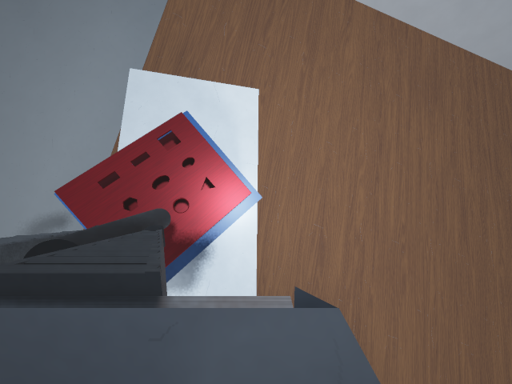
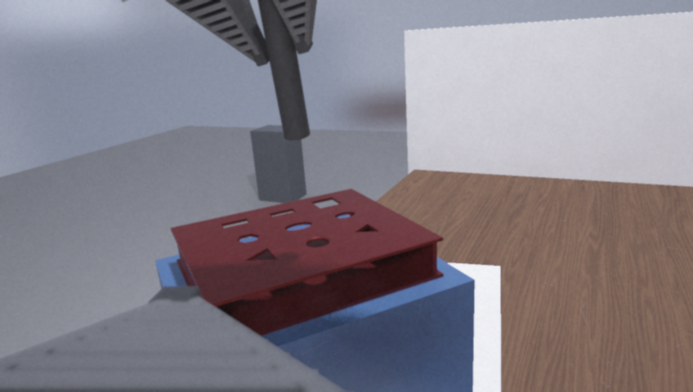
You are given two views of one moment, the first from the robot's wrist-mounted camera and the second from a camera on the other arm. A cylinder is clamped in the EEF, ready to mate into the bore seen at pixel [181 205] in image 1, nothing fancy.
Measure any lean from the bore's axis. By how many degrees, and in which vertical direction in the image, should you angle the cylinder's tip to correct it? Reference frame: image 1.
10.0° down

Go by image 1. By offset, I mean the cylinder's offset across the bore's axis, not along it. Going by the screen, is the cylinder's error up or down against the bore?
The error is down on the screen.

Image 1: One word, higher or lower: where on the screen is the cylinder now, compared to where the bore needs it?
lower
